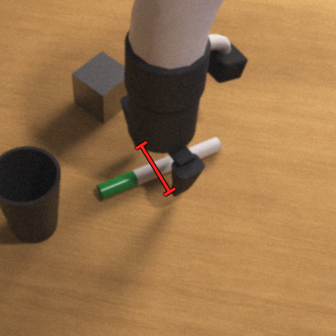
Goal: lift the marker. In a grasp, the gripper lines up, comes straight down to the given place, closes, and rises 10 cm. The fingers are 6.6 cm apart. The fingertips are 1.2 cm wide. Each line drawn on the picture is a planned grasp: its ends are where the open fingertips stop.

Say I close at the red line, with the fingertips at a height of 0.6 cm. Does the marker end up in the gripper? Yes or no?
Yes
